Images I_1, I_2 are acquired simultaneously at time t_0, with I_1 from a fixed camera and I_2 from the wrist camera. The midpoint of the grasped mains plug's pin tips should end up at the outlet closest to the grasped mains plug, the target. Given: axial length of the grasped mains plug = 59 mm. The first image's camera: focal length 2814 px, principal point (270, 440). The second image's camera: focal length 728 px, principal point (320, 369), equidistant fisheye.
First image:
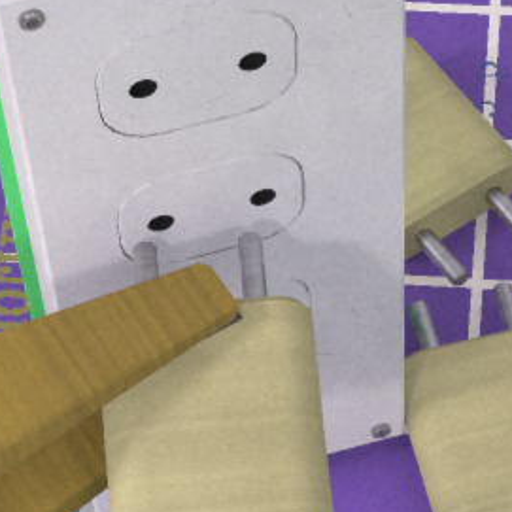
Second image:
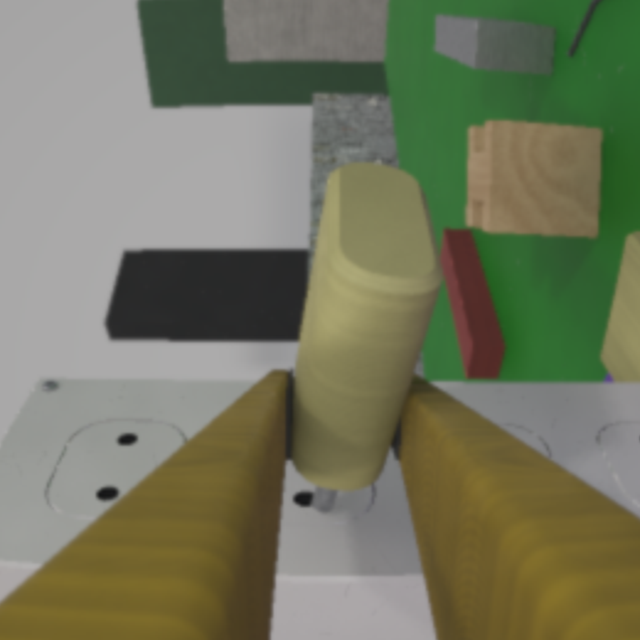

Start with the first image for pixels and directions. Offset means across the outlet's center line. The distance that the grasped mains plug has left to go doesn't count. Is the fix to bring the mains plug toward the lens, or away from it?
Toward the lens, 3.0 mm.
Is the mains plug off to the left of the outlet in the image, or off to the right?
It's off to the left.
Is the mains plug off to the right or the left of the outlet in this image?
The left
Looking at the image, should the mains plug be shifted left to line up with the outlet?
No
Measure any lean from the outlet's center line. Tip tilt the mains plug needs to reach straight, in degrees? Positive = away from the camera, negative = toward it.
+7°
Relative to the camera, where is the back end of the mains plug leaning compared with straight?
Away from the camera
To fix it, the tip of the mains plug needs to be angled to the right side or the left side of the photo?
It needs to be angled to the left side.
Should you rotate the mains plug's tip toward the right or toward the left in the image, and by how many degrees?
Toward the left, 11°
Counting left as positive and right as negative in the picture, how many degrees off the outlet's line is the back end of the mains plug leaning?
11°
